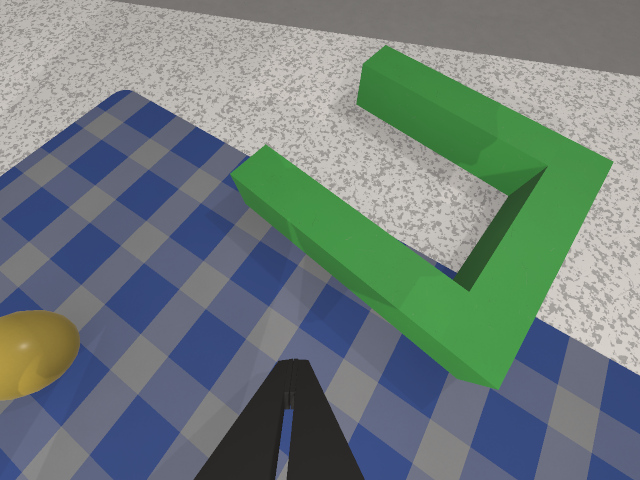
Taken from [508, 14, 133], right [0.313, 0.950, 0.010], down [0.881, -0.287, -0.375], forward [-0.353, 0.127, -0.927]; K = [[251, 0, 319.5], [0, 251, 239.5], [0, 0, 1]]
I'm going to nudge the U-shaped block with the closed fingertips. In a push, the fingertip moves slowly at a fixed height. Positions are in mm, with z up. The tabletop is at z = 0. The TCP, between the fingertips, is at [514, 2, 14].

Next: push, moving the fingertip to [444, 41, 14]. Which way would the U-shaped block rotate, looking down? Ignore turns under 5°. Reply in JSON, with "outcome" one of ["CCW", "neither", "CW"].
{"outcome": "CW"}
